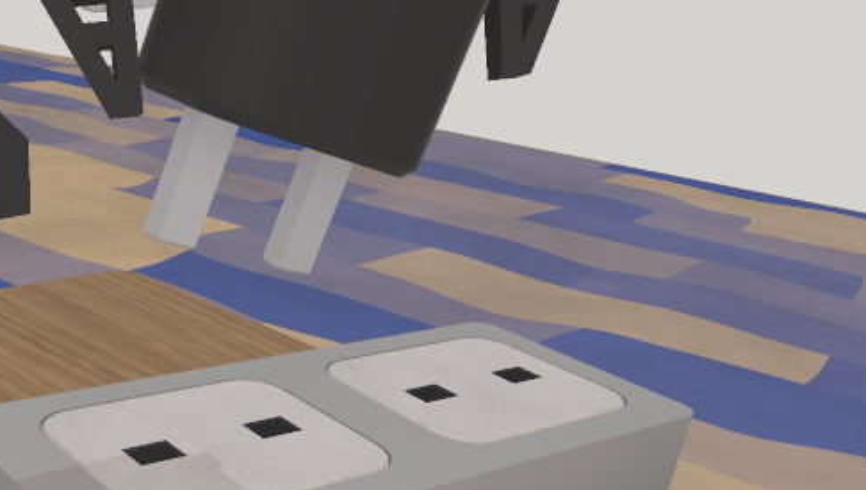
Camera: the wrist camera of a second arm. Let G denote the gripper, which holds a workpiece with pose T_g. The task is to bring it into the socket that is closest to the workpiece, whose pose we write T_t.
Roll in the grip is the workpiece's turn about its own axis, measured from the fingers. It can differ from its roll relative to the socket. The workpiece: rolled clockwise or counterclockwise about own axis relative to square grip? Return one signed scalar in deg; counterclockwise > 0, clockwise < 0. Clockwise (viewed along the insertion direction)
25
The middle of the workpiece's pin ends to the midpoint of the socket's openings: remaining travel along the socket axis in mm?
27.8 mm
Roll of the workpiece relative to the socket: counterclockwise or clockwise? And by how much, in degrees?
1 degree clockwise
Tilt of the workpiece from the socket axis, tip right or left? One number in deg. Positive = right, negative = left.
-14
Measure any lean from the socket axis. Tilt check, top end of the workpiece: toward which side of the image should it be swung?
Left
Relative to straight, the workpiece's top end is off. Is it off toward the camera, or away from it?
away
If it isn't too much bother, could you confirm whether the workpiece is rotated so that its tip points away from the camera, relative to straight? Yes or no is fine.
No
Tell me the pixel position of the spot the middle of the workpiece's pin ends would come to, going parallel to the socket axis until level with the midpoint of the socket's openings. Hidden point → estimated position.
(207, 433)
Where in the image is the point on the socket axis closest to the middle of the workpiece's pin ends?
(236, 260)
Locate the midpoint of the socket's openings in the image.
(215, 439)
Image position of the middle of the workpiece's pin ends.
(228, 255)
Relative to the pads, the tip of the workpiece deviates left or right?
Left
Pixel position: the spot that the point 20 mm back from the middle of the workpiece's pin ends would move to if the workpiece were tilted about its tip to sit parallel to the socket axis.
(245, 110)
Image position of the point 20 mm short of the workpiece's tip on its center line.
(280, 116)
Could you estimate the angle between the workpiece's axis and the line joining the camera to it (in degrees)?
81
